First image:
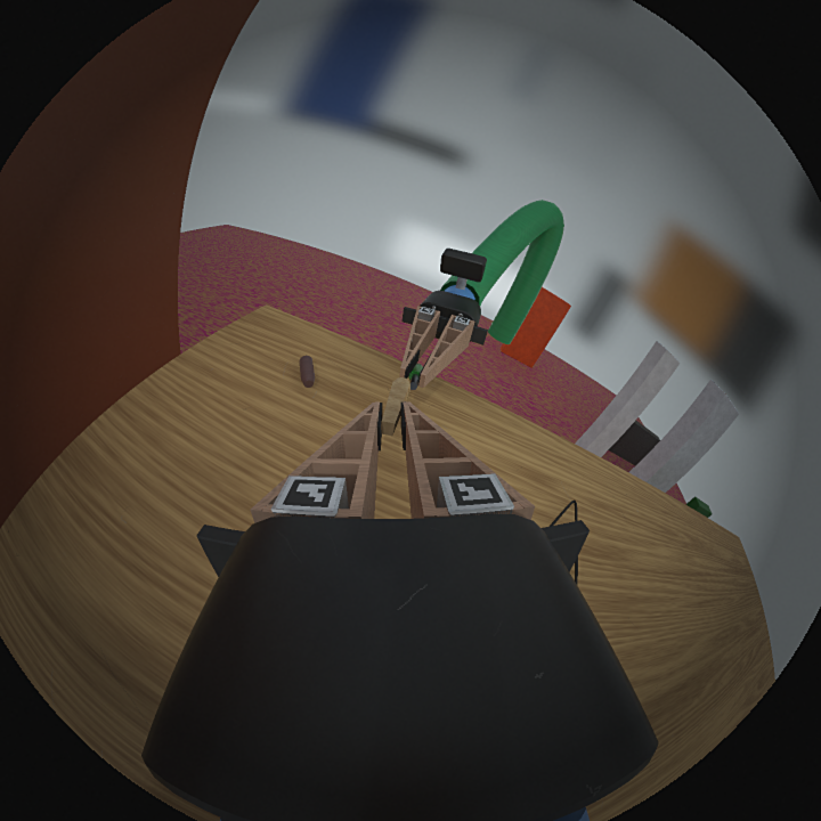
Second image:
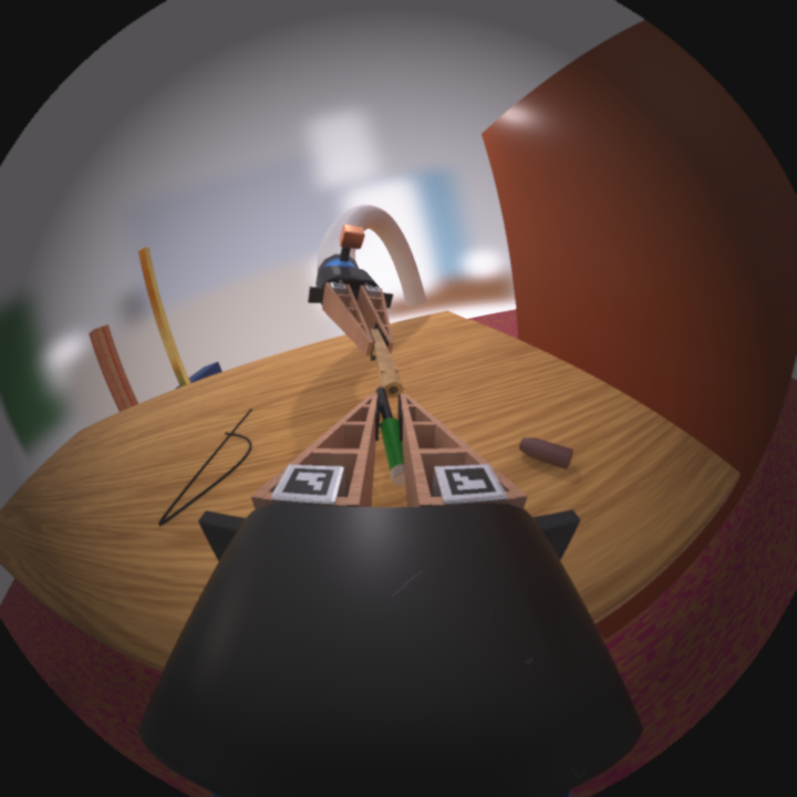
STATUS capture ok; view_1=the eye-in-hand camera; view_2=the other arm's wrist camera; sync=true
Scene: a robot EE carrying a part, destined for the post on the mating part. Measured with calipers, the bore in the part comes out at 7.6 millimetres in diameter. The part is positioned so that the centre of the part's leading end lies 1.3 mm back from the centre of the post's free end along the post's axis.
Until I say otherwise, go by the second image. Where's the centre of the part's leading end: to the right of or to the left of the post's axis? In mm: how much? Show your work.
Leading end at (393, 390), post at (380, 390)
Gap along the axis ≈ 1.3 mm
Pushed straight on, it lands at (393, 391)
Its miss has a component of 12.3 px to the right
Scale that way ≈ 1.39 px/mm
Offset = 12.3 / 1.39 = 8.8 mm
Answer: Right, 8.8 mm
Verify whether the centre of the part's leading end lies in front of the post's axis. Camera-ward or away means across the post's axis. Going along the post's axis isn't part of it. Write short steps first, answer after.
The second image: leading end at (393, 390), post at (380, 390)
The first image: leading end at (401, 386), post at (413, 386)
Let g be the gap along the axis, d the offset away from the second image's camera, and s the offset to the right in the second image
s ≈ 8.8 mm
In the second image it looks -2.1 mm out along the axis: 0.65 g - 0.76 d + 0.03 s = -2.1
In the first image it looks 2.4 mm out along the axis: 0.26 g + 0.94 d - 0.22 s = 2.4
Solving: g = 1.3 mm, d = 4.2 mm
Answer: No
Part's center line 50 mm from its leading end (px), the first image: (395, 405)
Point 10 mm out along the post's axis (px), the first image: (412, 389)
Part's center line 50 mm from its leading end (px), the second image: (381, 353)
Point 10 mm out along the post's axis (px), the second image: (378, 382)
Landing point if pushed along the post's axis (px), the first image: (401, 385)
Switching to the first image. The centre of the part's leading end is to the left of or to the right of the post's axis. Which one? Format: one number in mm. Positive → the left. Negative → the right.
+9.3
